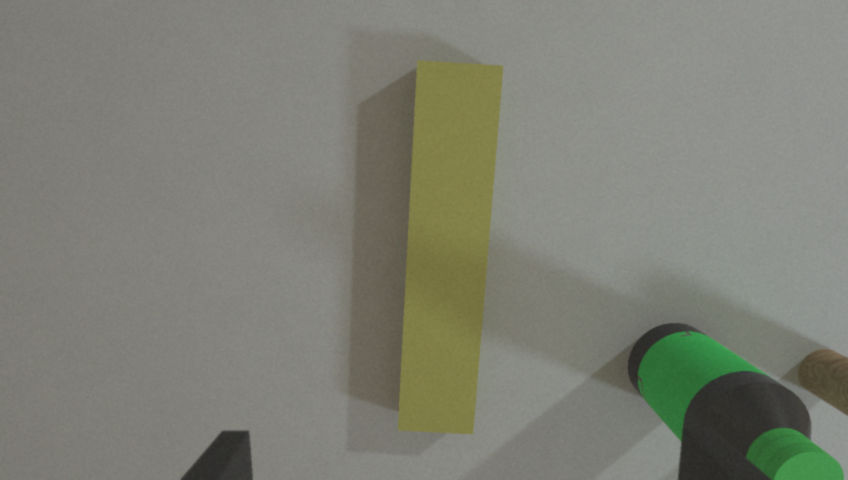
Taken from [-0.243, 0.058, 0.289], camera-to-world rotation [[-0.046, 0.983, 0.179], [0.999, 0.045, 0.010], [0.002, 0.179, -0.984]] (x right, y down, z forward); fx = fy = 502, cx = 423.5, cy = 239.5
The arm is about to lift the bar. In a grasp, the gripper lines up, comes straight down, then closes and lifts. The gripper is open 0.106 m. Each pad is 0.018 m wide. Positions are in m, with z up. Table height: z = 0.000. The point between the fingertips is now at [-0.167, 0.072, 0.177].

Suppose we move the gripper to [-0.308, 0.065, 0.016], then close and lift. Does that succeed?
No.
